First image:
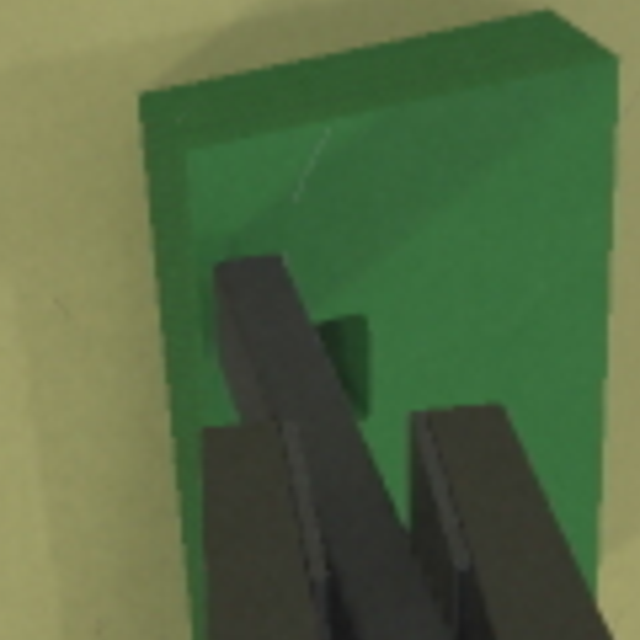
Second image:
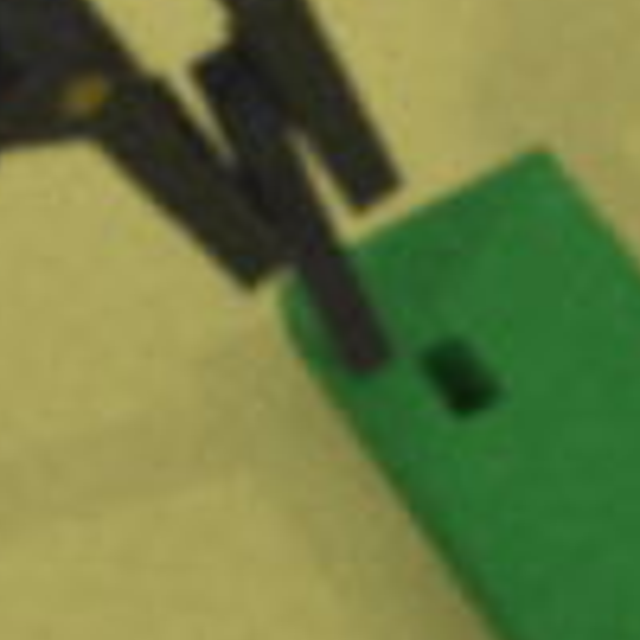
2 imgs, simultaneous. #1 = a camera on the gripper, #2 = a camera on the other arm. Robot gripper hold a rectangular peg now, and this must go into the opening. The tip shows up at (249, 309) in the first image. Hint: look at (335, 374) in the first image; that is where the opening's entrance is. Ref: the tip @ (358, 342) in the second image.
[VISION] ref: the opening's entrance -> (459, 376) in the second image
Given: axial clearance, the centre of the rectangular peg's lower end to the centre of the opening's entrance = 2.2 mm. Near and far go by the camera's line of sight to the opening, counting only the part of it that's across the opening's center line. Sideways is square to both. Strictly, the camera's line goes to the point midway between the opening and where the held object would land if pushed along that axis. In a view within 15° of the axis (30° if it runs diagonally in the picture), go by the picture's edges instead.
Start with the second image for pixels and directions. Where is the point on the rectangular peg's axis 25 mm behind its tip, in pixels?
(311, 248)
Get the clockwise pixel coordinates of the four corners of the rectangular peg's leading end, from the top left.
(323, 325), (356, 304), (394, 359), (359, 380)
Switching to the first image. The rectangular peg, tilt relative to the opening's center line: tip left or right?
right
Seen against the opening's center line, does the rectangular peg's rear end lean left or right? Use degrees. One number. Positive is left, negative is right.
8
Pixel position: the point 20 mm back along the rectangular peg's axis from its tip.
(294, 420)
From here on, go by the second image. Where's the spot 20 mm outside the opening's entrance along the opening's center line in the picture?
(451, 291)
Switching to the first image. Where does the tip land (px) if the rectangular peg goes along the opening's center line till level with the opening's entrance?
(241, 298)
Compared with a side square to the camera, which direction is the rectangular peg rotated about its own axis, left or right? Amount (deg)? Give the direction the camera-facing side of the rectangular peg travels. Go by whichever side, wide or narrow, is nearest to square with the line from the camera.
17 degrees right
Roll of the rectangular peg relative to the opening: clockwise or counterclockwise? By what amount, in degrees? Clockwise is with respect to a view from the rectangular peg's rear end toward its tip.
1 degree clockwise
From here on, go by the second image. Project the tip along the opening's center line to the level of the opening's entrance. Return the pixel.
(359, 350)
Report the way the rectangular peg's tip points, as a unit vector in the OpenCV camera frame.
[0.16, 0.39, 0.91]
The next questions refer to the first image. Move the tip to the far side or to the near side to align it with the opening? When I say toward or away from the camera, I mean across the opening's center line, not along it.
far side
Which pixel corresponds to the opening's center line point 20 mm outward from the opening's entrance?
(419, 478)
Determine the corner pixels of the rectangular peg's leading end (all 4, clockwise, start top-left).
(218, 263), (275, 256), (279, 353), (224, 360)
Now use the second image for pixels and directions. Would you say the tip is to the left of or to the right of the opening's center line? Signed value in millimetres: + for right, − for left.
-13
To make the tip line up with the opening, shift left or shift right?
right
